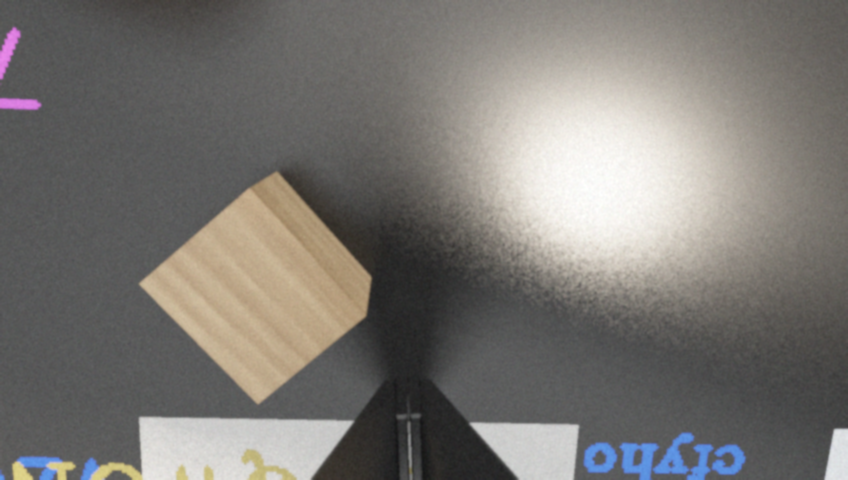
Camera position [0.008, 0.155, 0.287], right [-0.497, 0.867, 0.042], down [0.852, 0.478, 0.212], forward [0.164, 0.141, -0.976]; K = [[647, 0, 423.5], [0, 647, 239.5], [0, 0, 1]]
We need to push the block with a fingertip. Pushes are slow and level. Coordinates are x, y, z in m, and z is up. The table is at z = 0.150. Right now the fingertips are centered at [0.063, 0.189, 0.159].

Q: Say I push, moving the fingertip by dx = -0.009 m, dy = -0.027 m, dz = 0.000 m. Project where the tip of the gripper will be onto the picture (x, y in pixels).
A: [315, 314]

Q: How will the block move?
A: It slides along with almost no turn.
